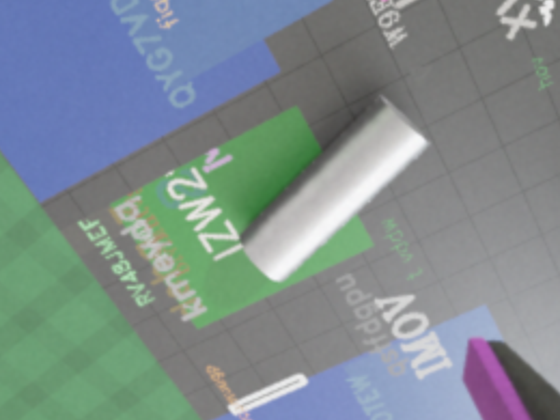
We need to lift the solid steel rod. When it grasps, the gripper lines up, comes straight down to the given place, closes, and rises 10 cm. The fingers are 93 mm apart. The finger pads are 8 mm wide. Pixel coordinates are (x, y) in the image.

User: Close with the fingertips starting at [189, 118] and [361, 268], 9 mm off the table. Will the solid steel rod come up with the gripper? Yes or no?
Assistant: Yes
